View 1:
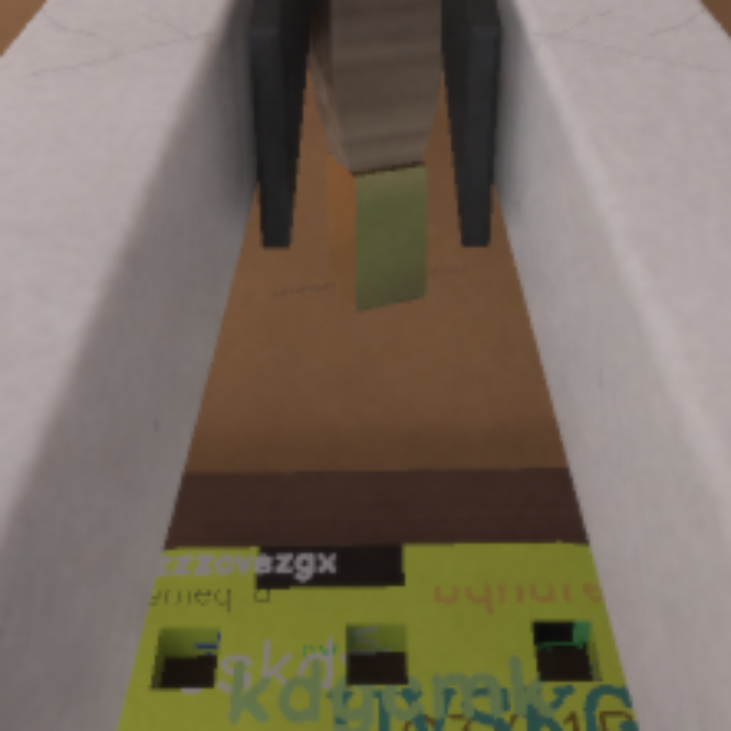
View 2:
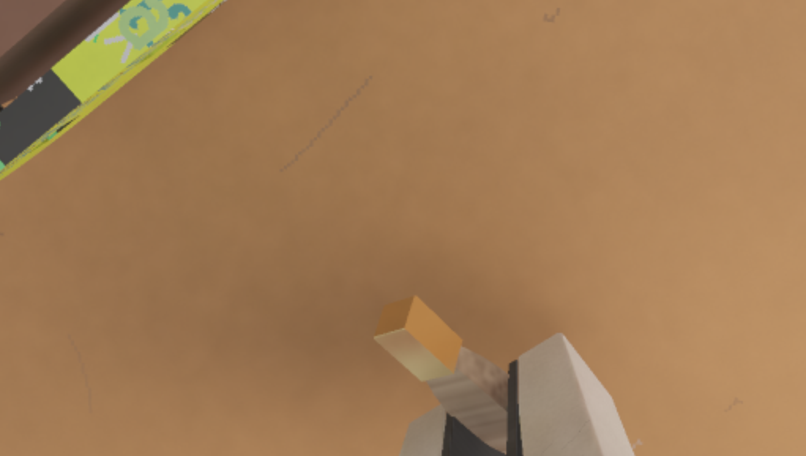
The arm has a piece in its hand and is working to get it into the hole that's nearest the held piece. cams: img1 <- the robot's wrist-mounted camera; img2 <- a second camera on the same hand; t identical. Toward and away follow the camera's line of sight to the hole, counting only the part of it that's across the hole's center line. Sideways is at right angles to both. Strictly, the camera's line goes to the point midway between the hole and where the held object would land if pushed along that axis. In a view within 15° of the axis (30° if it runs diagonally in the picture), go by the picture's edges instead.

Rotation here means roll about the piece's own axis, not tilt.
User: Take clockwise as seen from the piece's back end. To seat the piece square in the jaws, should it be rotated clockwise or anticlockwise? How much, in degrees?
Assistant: clockwise, 23 degrees
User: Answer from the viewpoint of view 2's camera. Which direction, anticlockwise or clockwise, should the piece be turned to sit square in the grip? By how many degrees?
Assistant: anticlockwise, 23 degrees
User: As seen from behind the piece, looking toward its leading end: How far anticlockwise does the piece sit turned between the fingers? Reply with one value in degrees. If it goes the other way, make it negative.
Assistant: 23
